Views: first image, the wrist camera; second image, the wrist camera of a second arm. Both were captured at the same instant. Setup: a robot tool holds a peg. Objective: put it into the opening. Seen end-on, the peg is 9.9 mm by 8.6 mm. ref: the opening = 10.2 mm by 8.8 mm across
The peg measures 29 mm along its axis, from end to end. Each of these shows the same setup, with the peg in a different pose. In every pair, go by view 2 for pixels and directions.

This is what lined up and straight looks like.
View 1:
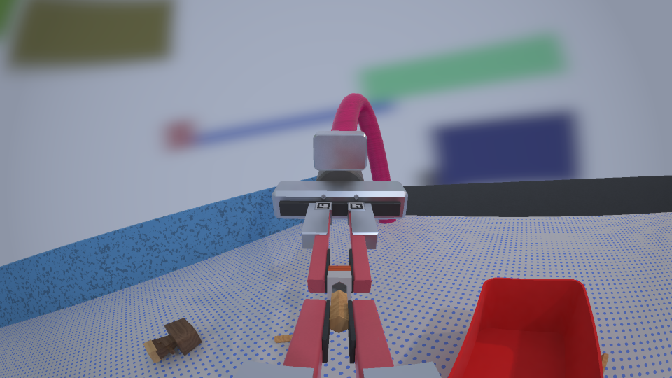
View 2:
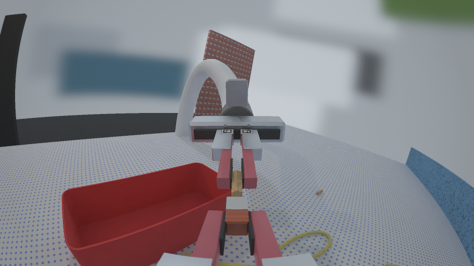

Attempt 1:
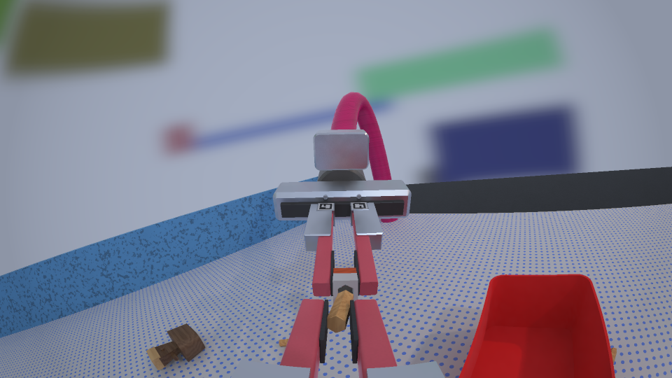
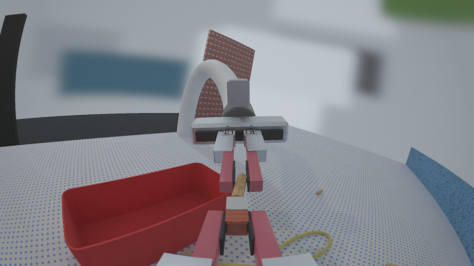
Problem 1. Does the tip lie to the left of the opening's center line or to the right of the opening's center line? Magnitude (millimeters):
0.1 mm right

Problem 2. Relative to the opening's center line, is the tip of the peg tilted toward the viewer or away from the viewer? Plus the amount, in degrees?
0°

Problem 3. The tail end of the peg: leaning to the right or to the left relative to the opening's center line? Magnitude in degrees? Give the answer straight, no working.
10° right

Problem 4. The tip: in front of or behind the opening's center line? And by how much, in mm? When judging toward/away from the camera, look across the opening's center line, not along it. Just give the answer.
0.0 mm

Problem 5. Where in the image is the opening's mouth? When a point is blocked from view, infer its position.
(236, 204)

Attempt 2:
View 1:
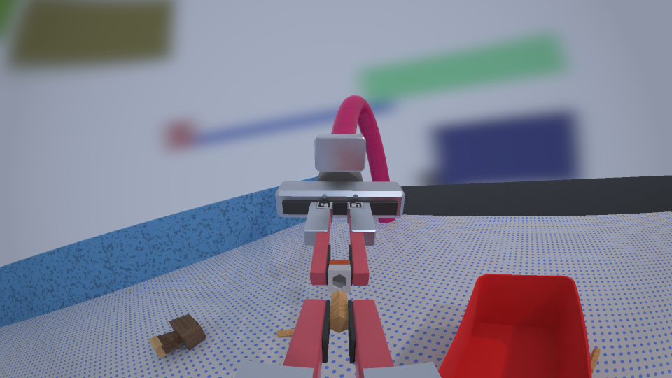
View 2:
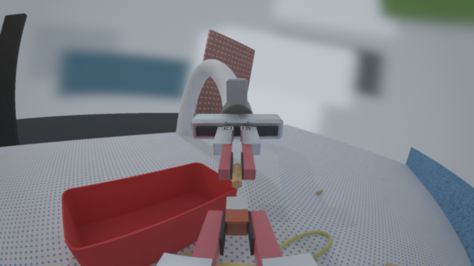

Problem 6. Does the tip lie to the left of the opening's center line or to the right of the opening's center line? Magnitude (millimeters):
0.0 mm

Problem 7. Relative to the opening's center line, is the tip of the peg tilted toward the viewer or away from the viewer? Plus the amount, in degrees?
0°

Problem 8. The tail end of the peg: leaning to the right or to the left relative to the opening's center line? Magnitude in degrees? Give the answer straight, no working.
0°

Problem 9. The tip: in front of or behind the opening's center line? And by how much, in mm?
0.1 mm behind

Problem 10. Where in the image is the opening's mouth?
(236, 204)

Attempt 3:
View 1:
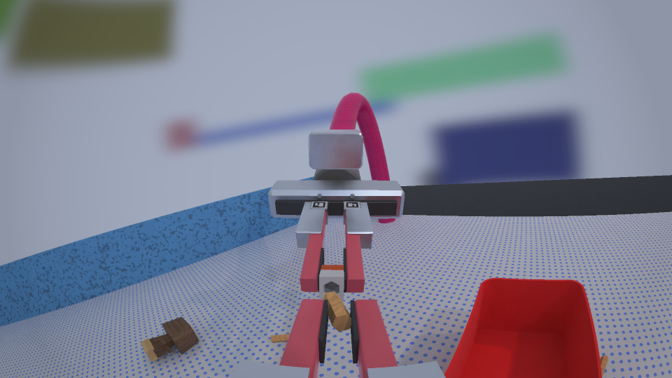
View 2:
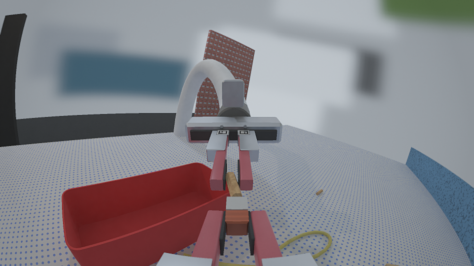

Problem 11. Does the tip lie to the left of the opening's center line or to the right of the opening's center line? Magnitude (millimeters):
0.1 mm left

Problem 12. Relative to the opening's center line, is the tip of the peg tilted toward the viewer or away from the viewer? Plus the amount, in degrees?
3° away

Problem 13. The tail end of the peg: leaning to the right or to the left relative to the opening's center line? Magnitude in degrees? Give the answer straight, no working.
13° left

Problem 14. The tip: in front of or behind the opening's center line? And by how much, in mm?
1.6 mm behind

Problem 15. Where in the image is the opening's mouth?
(236, 204)
